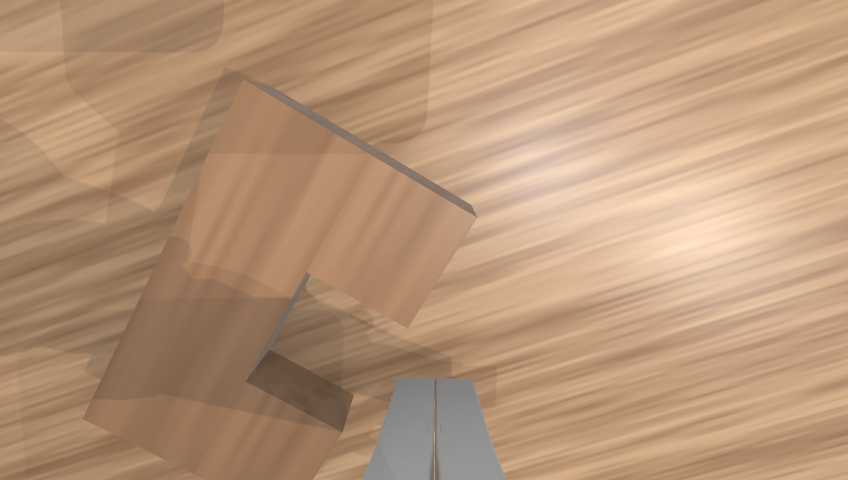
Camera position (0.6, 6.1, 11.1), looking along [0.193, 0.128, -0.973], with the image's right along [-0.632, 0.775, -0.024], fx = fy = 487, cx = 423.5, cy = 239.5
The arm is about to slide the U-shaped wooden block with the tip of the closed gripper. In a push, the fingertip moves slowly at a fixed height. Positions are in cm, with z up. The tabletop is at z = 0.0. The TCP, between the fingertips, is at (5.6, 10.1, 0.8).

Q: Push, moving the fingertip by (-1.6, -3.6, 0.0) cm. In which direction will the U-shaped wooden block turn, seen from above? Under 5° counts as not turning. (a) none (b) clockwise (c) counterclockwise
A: c

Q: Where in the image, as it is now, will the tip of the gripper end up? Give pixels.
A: (355, 256)

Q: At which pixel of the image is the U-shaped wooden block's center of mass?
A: (268, 305)
